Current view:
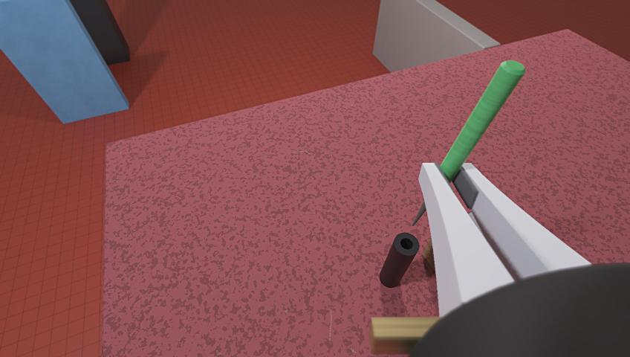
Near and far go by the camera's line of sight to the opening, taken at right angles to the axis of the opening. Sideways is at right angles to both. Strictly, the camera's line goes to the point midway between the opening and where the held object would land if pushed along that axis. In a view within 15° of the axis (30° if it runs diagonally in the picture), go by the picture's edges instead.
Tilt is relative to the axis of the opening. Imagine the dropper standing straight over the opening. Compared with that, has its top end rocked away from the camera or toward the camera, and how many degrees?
Away from the camera, 3 degrees.
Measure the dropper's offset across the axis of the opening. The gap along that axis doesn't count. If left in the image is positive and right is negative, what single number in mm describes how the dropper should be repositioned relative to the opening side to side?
-2 mm
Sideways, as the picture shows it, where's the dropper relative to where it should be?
Too far left
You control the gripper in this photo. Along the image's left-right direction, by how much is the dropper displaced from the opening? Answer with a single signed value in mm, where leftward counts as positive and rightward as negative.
+2 mm
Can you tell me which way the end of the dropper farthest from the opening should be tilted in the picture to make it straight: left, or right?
Left
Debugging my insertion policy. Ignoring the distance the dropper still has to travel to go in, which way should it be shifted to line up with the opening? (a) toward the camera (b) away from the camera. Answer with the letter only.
a
